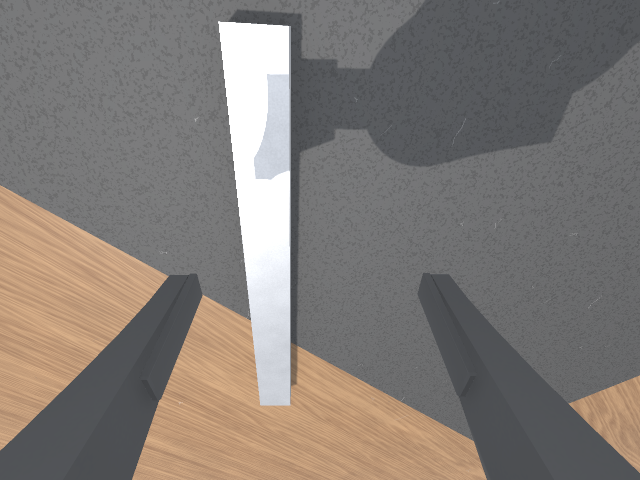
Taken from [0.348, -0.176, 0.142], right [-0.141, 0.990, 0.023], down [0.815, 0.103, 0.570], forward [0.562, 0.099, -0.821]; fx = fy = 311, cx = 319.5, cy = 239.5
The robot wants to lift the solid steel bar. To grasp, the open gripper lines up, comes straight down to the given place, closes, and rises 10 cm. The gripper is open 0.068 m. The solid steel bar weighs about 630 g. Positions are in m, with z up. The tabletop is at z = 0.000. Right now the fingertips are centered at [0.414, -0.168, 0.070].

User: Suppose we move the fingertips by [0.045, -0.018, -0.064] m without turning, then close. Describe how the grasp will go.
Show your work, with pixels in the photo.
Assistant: Open fingertips: [206, 261] and [329, 261]
Their height above the table: 0.006 m
Way in: clear.
The fingers overlap it by 0.008 m from their tips.
Width at the pads: 0.023 m
Once gripped, the pads press on it head-on.
Weight: about 630 g
Center of mass: [270, 283], 0.015 m horizontally from the middle of where it's gripped
The pads can hold that.
Answer: It's held firmly, and lifts cleanly.
